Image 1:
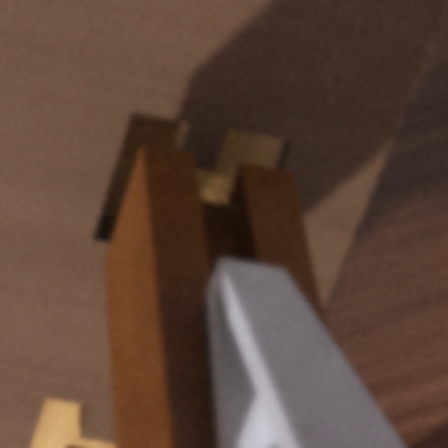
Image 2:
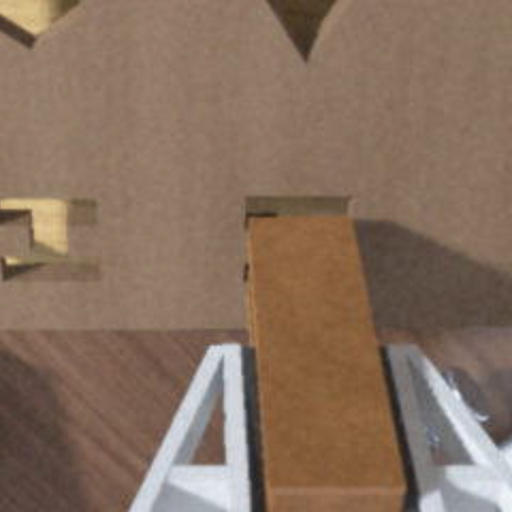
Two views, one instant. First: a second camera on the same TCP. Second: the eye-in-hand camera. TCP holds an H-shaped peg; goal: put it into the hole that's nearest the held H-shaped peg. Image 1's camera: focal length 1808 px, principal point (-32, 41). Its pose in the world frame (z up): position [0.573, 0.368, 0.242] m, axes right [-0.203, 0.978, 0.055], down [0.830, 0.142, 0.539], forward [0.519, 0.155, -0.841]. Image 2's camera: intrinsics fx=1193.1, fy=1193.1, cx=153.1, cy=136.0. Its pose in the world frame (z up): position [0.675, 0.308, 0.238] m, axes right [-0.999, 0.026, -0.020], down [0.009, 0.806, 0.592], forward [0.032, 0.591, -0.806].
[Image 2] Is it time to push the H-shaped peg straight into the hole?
Yes. It's lined up and straight, so push it straight in.
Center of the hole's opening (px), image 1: (190, 191)
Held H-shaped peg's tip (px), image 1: (196, 215)
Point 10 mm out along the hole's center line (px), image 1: (199, 264)
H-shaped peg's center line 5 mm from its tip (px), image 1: (201, 251)
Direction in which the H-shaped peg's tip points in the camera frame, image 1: [0.02, -0.53, 0.85]
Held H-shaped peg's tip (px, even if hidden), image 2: (297, 255)
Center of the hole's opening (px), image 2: (297, 239)
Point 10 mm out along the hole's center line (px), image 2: (304, 287)
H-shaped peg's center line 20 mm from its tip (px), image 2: (311, 360)
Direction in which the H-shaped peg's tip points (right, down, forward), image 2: [0.02, -0.52, 0.85]
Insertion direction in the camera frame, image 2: [0.02, -0.52, 0.85]
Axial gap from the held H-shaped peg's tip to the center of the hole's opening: 0.3 cm
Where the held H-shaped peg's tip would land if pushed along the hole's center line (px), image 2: (295, 242)
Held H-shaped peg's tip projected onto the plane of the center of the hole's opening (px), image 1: (193, 194)
